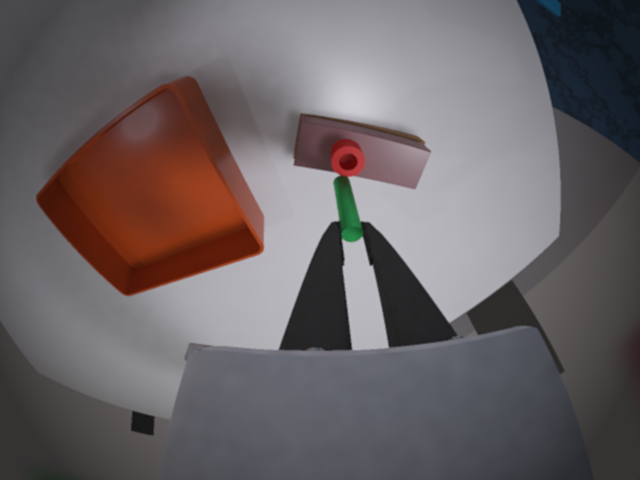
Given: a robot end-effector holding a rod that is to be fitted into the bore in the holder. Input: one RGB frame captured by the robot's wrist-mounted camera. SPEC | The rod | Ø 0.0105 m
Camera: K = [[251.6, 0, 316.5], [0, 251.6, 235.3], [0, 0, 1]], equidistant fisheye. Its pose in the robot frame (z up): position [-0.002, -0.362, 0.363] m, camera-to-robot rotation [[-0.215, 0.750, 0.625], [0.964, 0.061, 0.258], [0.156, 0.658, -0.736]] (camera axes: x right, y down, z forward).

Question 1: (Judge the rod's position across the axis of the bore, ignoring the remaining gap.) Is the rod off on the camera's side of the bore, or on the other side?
the other side

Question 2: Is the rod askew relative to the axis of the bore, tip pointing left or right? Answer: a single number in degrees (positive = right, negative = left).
-1

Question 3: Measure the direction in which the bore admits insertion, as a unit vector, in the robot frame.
[0.00, 0.16, -0.99]

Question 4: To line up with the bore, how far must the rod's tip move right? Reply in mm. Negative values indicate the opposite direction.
6.6

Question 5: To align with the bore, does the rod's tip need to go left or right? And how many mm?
6.6 mm right
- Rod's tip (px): [341, 182]
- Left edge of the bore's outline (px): [339, 164]

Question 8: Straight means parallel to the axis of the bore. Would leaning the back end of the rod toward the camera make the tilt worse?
No

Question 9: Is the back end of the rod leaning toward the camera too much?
No
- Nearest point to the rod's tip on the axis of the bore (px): [348, 162]
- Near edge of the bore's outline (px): [346, 153]
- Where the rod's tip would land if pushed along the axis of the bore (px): [341, 182]
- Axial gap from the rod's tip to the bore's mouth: 0.6 mm
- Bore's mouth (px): [348, 162]

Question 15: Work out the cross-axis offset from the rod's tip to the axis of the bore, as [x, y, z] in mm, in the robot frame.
[-13.8, 0.4, 0.1]

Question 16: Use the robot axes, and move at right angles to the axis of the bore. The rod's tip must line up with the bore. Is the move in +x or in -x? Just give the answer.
-x
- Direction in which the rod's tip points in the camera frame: [-0.04, -0.70, 0.72]

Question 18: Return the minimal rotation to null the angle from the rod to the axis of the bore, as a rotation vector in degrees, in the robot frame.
[3, -4, -1]
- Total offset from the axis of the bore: 13.8 mm
